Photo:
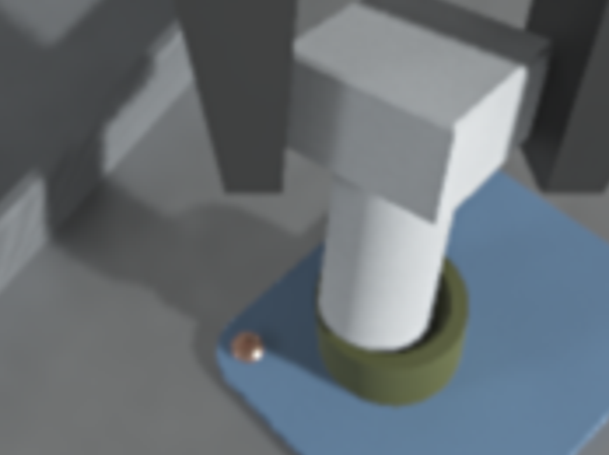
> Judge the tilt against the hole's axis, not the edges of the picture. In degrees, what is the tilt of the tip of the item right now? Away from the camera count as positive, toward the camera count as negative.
-15°
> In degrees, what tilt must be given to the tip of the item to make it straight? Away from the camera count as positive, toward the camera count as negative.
+15°
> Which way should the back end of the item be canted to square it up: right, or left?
It should be canted left.
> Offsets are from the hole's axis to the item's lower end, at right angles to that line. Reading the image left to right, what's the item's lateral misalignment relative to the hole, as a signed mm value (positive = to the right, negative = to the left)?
-2.6 mm
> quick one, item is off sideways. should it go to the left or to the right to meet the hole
to the right
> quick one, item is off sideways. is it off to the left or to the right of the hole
to the left
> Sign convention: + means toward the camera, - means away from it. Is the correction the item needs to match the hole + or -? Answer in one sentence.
The correction is -.
